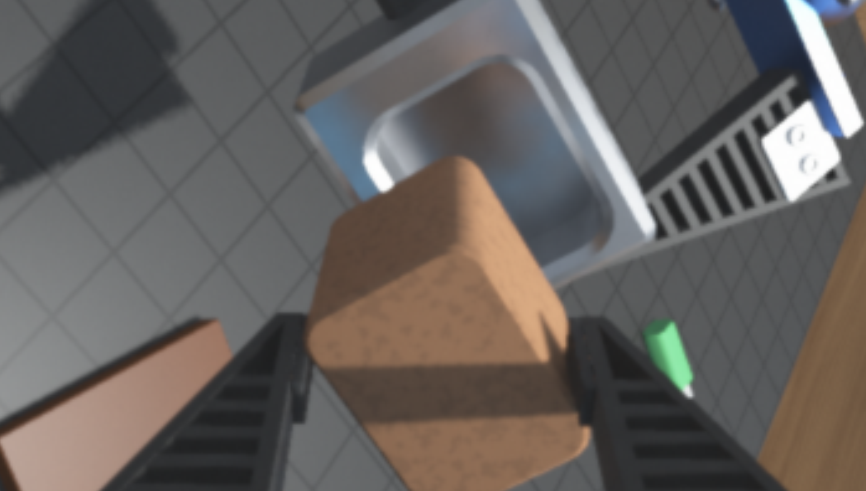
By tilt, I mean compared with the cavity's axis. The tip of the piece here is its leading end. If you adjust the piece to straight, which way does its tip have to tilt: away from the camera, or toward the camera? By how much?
Toward the camera, 3 degrees
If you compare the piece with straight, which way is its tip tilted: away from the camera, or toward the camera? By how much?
Away from the camera, 3 degrees
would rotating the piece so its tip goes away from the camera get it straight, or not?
no
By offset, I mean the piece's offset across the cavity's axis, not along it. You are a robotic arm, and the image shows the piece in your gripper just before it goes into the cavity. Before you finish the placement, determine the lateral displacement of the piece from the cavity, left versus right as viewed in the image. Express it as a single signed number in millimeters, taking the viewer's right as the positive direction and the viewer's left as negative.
-8.9 mm
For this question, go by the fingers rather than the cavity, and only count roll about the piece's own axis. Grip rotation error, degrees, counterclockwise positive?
+32°
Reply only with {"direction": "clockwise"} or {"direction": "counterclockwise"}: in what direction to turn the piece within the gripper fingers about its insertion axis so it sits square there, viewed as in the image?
{"direction": "clockwise"}
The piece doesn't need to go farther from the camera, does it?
No, it doesn't.
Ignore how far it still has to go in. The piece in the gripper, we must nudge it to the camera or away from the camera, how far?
To the camera, 2.9 mm.
